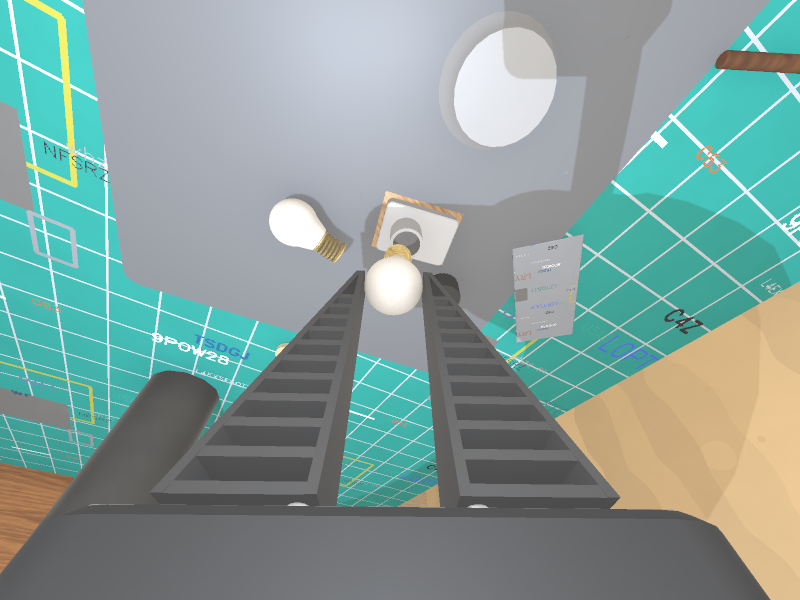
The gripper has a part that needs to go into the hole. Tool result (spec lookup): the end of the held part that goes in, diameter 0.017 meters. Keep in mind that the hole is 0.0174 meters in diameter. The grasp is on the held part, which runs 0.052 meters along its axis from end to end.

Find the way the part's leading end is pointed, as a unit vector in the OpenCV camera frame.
[0.06, -0.56, 0.83]
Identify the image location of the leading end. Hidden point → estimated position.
[398, 255]
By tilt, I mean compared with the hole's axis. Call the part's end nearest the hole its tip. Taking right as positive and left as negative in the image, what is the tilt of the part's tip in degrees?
3.8°
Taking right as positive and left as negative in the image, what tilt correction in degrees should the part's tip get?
-3.8°
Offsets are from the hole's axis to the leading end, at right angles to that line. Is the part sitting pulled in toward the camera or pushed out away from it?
Pushed out away from the camera, 5 mm.
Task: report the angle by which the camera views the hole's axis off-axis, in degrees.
24.1
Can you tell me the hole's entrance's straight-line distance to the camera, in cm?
20.3 cm
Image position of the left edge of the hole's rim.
[392, 244]
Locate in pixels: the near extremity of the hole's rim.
[406, 231]
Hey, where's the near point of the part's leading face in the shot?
[397, 244]
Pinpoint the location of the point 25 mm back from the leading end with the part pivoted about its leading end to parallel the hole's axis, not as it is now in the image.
[398, 275]
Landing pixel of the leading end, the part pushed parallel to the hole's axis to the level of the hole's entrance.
[398, 251]
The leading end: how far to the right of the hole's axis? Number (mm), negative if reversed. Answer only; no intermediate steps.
-5
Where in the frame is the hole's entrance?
[406, 244]
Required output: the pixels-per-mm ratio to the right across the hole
1.6
